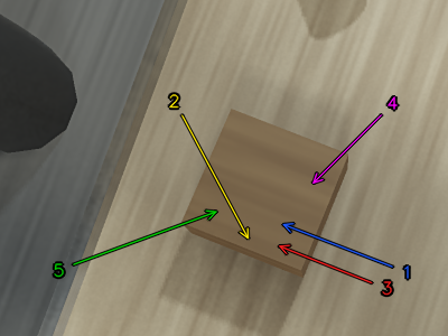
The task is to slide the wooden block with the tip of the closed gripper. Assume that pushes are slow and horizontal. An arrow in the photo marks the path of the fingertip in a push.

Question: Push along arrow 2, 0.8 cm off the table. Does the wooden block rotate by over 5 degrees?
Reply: Yes

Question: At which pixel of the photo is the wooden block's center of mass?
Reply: (267, 194)

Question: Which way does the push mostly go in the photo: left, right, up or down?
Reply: down

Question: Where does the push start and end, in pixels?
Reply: From (182, 115) to (248, 238)
